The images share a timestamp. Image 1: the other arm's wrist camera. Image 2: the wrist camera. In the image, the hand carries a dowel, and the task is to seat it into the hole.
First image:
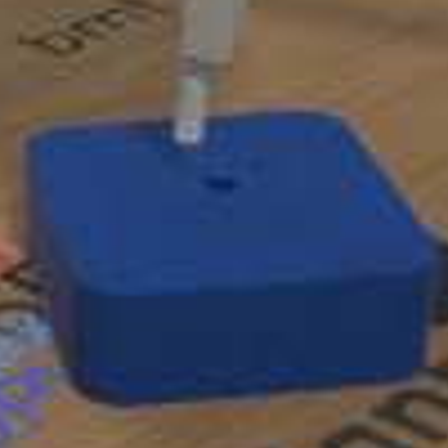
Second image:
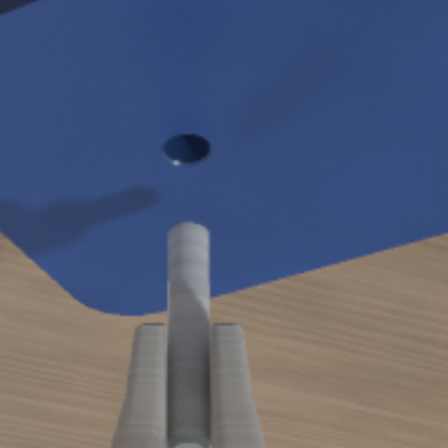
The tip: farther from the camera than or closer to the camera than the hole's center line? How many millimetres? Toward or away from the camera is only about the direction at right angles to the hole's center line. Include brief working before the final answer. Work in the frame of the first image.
The first image: tip at [188, 142], hole at [220, 184]
The second image: tip at [188, 230], hole at [187, 150]
Let g be the gap along the axis, d the offset away from the first image's camera, and s the offset to the right in the first image
s ≈ -5.6 mm
In the first image it looks 6.5 mm out along the axis: 0.9 g + 0.43 d = 6.5
In the second image it looks 0.0 mm across the axis (right is positive): -0.98 d - 0.19 s = 0.0
Solving: g = 6.7 mm, d = 1.1 mm
Answer: Farther, 1.1 mm
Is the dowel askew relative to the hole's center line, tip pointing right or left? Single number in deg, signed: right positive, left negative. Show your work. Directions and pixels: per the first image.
Tip at [188, 142]
10 mm back along its center line: [193, 84]
If it were straight, that would be at [191, 84]
The difference has a component of 2.4 px right
At about 6.32 px/mm, that's 2.4 / 6.32 = 0.4 mm
Its tail end leans asin(0.4 / 10) = 2° that way, so its tip points left
Answer: -2
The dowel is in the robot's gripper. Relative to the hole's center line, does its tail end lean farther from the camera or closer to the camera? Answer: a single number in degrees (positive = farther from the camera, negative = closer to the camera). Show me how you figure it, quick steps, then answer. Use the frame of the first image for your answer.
Tip at [188, 142]
10 mm back along its center line: [193, 84]
If it were straight, that would be at [191, 84]
The difference has a component of 0.2 px farther from the camera
At about 2.45 px/mm, that's 0.2 / 2.45 = 0.1 mm
Its tail end leans asin(0.1 / 10) = 1° that way, so its tip points closer to the camera
Answer: 1
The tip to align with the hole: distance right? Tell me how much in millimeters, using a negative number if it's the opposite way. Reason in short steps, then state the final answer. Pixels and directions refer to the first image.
Tip at [188, 142], hole at [220, 184]
Gap along the axis ≈ 6.7 mm
Pushed straight in, it lands at [186, 179]
Its miss has a component of 34.6 px left
Scale that way ≈ 6.16 px/mm
Offset = 34.6 / 6.16 = 5.6 mm
Answer: 5.6
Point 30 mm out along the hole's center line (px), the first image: [231, 8]
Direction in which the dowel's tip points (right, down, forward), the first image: [-0.01, 0.85, 0.53]
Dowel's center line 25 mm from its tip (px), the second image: [188, 427]
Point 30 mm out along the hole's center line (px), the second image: [192, 390]
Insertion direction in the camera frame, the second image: [-0.02, -0.86, 0.50]
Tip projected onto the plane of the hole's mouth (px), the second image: [187, 181]
